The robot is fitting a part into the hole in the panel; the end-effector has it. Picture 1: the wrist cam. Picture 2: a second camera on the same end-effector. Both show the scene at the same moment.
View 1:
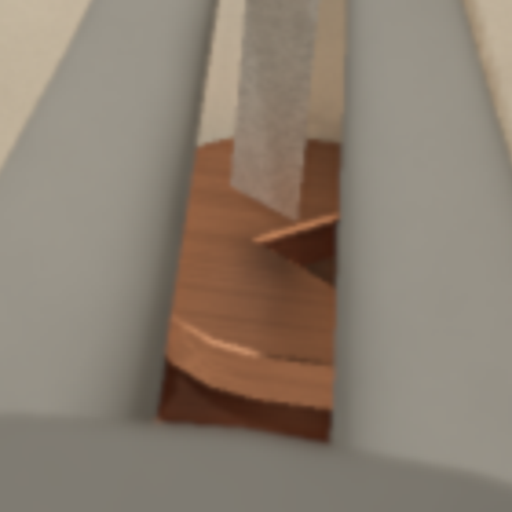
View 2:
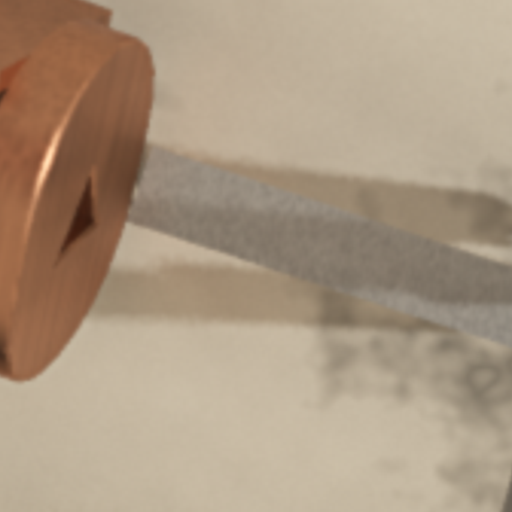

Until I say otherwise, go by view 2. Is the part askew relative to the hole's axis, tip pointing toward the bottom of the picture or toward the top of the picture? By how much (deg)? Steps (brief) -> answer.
Tip at (143, 186)
50 mm back along its center line: (474, 295)
If it were straight, that would be at (473, 303)
The difference has a component of 8.4 px toward the top of the picture
At about 6.77 px/mm, that's 8.4 / 6.77 = 1.2 mm
Its rear end leans asin(1.2 / 50) = 1° that way, so its tip points toward the bottom of the picture
Answer: 1° down
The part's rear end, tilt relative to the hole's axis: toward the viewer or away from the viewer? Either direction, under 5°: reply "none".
none
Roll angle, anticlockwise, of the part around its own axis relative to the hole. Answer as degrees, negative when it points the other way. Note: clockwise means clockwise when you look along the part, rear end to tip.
1
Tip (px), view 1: (275, 190)
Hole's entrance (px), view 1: (315, 246)
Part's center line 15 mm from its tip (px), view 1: (283, 104)
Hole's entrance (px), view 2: (83, 218)
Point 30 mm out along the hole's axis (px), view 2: (284, 289)
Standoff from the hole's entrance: 6.3 mm
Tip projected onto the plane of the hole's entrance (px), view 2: (100, 170)
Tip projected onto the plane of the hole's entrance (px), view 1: (272, 224)
